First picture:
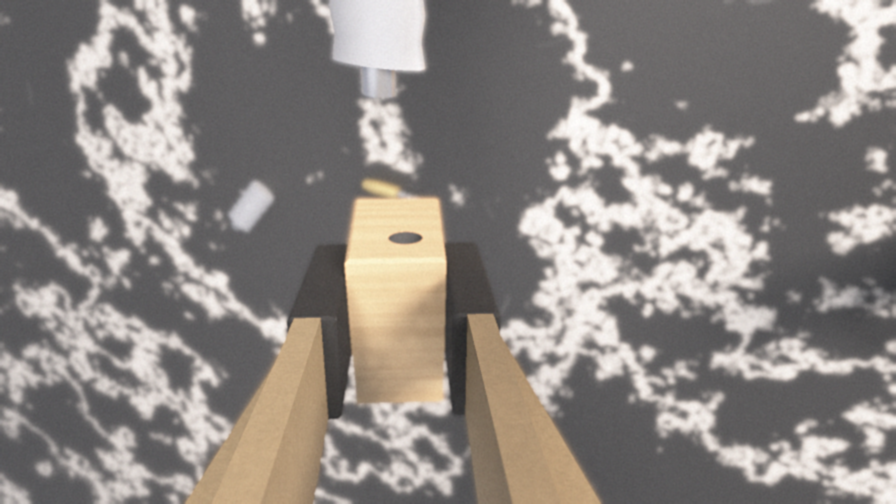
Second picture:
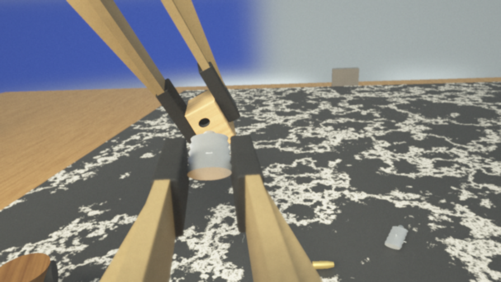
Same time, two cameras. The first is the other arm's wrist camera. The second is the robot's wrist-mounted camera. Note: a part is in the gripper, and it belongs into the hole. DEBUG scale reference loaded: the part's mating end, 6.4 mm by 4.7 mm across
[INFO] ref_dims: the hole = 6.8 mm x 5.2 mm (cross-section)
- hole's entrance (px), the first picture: [405, 237]
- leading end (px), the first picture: [378, 94]
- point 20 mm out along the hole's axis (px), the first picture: [403, 140]
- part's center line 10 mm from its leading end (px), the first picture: [376, 33]
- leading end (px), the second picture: [209, 134]
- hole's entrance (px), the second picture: [204, 122]
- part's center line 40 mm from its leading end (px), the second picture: [209, 171]
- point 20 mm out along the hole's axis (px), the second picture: [203, 134]
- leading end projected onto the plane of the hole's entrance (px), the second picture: [209, 117]
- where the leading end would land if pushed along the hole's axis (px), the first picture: [384, 241]
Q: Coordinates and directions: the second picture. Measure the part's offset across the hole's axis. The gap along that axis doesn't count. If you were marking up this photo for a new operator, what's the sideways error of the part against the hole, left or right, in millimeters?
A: Right, 2.9 mm
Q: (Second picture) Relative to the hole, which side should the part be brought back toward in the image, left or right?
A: Left
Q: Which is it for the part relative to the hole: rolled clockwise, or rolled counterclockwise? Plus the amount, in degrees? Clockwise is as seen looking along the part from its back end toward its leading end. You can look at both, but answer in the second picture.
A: clockwise, 27 degrees
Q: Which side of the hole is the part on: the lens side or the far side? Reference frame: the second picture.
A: the lens side
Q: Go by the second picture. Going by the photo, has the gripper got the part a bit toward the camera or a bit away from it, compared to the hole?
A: A bit toward the camera, 3.1 mm.
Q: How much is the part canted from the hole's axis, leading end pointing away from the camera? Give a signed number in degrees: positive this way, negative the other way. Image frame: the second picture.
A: 0
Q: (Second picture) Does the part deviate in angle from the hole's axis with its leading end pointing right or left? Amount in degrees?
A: 0 degrees
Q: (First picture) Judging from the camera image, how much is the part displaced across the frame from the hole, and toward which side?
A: 4.1 mm toward the left
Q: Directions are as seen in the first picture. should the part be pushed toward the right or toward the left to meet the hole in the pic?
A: toward the right
